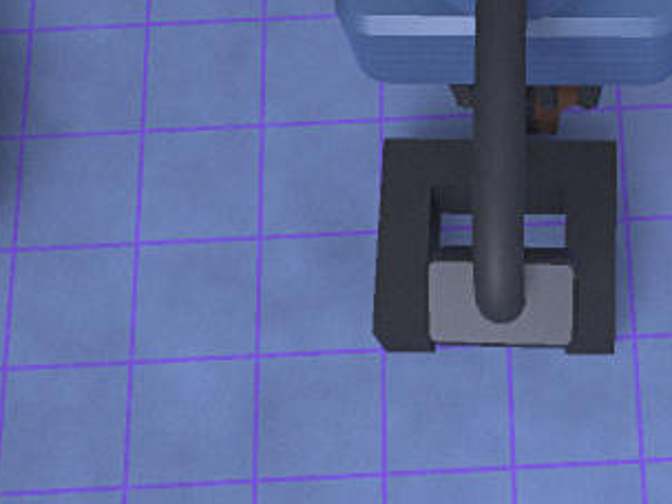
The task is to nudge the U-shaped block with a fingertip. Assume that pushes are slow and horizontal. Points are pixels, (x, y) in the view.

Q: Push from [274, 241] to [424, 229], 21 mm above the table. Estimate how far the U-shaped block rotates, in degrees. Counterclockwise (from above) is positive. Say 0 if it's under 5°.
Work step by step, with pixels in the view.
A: In the view, it goes mostly right.
The center of mass is at [500, 230]. Projected to the push's height, it's at [499, 223].
The push's line passes through the center of mass.
Pushing right, through the center of mass, slides it with almost no turn.
Answer: 0
